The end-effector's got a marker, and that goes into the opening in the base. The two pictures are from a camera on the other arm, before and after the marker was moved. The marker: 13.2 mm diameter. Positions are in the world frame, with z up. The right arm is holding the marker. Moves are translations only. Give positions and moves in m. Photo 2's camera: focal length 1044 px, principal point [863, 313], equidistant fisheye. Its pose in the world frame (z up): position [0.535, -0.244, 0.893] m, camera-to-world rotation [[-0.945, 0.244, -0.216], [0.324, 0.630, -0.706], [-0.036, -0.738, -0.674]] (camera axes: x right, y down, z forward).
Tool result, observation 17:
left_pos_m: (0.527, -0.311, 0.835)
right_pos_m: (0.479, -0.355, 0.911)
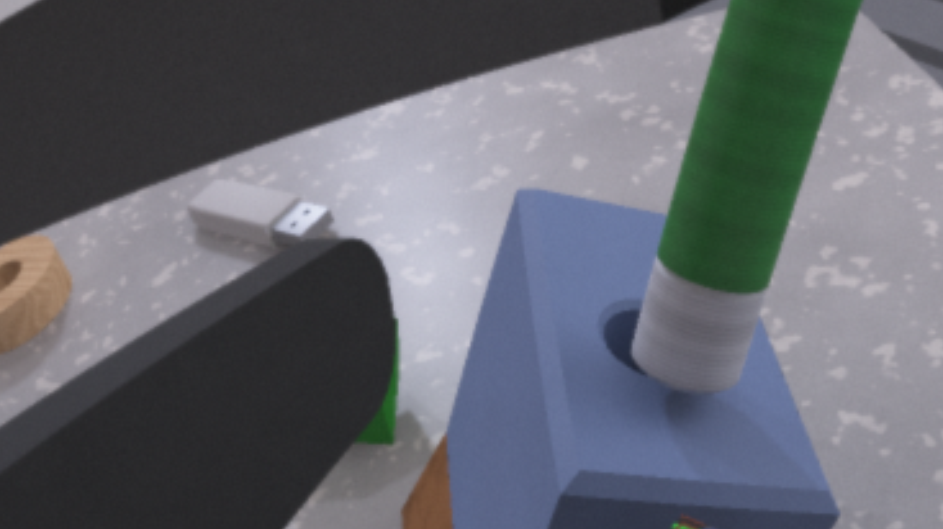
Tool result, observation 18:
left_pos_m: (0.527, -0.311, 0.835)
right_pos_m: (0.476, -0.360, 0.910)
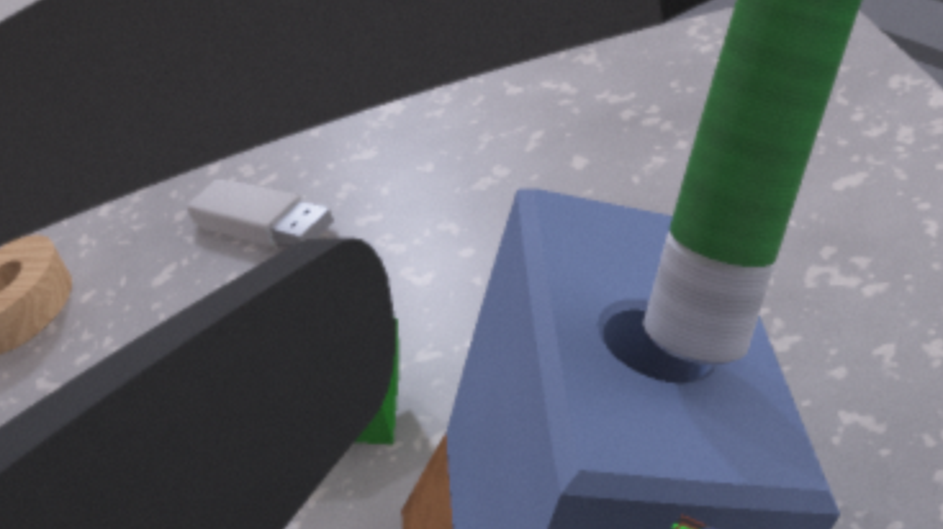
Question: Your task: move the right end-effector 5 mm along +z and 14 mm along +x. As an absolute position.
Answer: (0.490, -0.360, 0.915)
